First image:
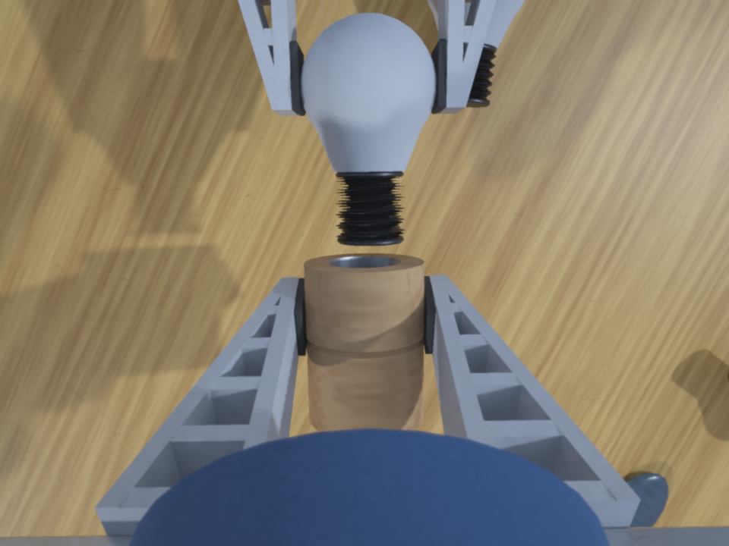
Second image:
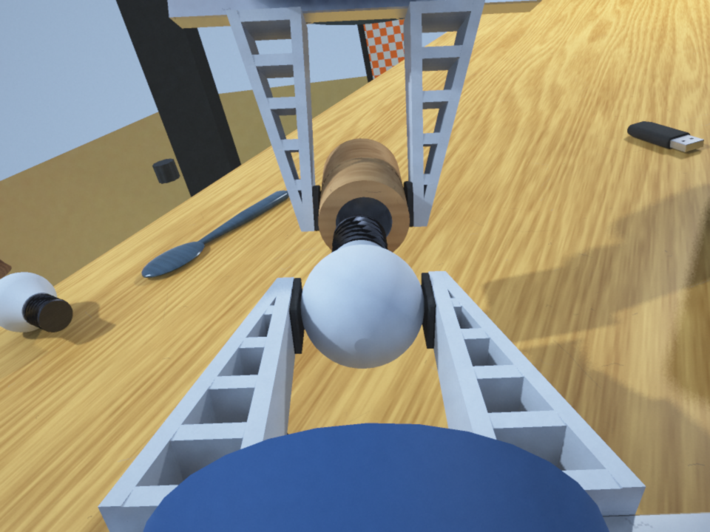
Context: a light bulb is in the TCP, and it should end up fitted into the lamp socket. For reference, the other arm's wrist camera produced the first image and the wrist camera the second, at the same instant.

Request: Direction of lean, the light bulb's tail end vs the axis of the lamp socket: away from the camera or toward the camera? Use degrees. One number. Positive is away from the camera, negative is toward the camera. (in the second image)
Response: 0
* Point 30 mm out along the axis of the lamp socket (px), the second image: [367, 273]
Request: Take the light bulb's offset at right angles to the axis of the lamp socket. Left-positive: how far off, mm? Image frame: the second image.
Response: 2 mm
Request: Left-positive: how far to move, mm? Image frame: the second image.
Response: -2 mm
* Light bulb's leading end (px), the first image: [370, 242]
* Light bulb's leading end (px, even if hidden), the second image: [359, 237]
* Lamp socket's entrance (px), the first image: [364, 261]
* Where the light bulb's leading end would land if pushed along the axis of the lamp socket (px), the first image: [370, 259]
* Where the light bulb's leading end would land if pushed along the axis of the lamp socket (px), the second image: [359, 230]
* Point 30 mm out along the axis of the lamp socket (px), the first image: [362, 134]
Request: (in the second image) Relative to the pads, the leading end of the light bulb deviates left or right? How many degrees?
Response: 0°
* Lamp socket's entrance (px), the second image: [364, 222]
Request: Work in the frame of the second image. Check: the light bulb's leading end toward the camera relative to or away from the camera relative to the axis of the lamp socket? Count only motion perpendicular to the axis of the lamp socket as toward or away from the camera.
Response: Away
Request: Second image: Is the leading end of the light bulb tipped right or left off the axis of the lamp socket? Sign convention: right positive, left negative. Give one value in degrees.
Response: 0
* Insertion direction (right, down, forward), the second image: [-0.01, -0.53, 0.85]
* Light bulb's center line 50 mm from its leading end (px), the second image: [363, 340]
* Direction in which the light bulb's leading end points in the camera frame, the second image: [-0.01, -0.53, 0.85]
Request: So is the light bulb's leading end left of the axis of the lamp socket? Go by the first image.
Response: No
